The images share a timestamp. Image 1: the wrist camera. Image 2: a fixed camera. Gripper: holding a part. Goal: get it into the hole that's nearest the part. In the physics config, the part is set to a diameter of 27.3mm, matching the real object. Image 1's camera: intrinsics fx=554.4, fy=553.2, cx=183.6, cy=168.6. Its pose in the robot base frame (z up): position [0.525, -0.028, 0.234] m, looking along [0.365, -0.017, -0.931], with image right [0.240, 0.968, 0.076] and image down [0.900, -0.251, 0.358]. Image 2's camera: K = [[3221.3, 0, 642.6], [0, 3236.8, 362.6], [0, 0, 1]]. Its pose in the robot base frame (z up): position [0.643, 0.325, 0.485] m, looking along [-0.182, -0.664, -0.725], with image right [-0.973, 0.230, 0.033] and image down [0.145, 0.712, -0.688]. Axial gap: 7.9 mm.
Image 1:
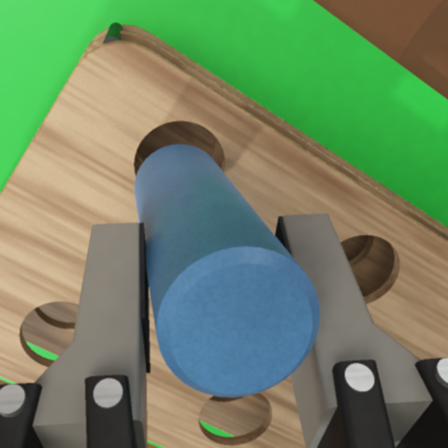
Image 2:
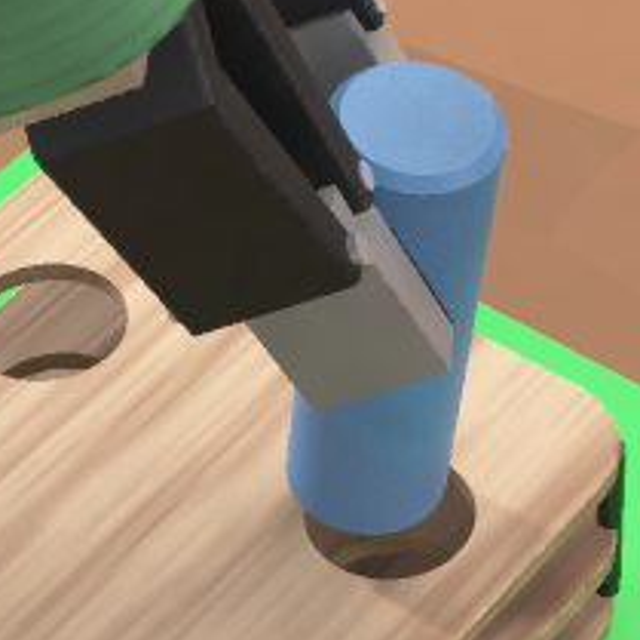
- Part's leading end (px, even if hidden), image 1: (178, 185)
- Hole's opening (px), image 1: (179, 164)
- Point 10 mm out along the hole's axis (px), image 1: (181, 176)
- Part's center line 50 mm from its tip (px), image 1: (204, 245)
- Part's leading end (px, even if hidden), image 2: (365, 477)
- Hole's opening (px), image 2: (390, 513)
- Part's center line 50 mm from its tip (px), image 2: (393, 281)
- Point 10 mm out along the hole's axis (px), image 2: (388, 474)
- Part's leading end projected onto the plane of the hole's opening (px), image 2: (366, 507)
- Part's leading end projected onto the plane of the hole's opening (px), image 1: (176, 176)
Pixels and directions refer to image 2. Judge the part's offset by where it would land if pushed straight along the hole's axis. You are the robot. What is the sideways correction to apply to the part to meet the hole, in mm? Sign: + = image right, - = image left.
+3.9 mm
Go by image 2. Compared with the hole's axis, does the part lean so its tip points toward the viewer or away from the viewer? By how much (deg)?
Away, 4°
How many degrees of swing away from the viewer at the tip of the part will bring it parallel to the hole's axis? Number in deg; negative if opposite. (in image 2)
-4
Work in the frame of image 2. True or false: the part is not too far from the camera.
False
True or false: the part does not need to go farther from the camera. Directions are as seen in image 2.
True
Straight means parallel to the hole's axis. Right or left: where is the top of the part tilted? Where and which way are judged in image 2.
right
